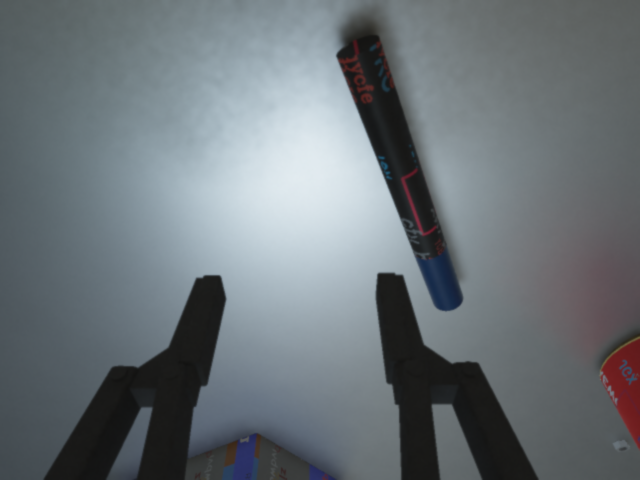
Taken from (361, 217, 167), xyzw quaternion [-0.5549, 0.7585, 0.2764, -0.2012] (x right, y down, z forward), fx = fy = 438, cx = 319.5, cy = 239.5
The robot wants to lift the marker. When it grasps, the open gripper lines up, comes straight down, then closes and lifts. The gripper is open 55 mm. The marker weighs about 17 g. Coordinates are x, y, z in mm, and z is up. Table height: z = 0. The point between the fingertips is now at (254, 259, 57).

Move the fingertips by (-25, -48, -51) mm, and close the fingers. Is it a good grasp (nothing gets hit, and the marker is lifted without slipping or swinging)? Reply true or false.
true

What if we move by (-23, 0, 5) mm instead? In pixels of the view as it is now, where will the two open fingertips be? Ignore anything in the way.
(247, 335) and (390, 334)

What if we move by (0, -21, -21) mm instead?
(282, 236) and (424, 234)

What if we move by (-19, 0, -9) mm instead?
(248, 302) and (384, 300)

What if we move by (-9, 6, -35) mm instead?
(233, 246) and (358, 244)
